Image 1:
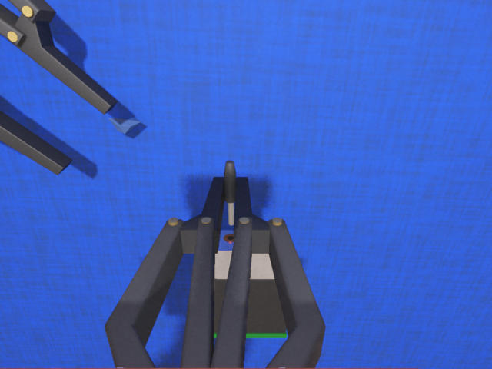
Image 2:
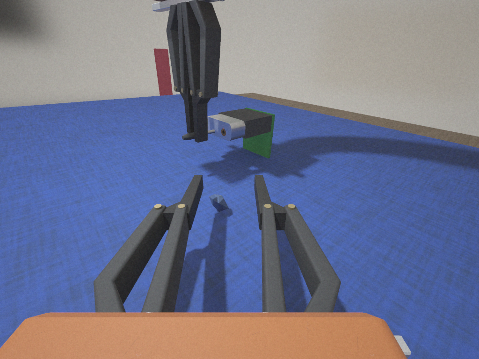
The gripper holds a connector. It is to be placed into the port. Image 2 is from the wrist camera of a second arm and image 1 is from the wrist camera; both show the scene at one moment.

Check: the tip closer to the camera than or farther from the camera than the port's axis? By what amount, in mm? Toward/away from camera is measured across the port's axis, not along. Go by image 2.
0.4 mm closer
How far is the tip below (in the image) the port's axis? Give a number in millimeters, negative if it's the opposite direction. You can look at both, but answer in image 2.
-3.9
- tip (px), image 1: x=231, y=224
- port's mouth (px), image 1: x=230, y=238
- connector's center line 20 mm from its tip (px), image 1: x=230, y=197
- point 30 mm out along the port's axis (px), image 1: x=229, y=199
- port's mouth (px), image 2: x=223, y=132
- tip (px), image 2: x=214, y=131
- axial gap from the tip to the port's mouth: 13.8 mm
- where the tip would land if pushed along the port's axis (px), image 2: x=222, y=129
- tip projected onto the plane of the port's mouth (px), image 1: x=231, y=241
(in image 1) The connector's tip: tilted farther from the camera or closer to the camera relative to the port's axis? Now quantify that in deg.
0.3° farther
